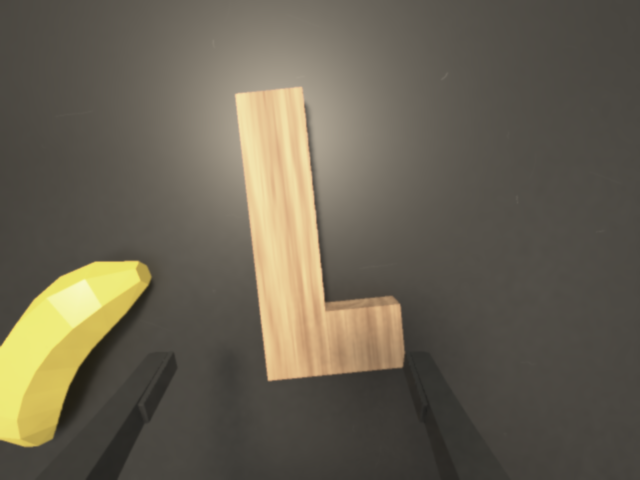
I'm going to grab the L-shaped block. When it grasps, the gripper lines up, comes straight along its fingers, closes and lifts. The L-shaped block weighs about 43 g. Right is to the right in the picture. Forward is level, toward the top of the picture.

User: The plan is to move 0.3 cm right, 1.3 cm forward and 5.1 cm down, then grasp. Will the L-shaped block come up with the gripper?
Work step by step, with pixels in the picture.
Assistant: Open fingertips: (227, 288) and (382, 288)
Their height above the table: 0.4 cm
Way in: a finger hits the L-shaped block at (390, 310).
Answer: No.

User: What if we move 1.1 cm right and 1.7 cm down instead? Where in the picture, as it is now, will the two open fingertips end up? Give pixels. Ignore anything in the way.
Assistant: (224, 340) and (420, 339)

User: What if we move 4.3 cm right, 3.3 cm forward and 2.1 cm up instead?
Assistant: (304, 265) and (591, 265)

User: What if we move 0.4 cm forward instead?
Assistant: (175, 345) and (403, 345)

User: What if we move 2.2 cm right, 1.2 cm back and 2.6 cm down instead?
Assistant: (259, 361) and (441, 361)

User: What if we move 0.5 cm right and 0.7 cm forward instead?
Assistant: (190, 338) and (418, 337)

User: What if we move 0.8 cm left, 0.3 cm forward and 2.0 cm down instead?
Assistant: (177, 328) and (368, 327)

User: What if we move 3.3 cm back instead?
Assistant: (178, 457) and (401, 456)

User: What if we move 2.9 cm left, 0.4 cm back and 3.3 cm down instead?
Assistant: (141, 336) and (314, 335)
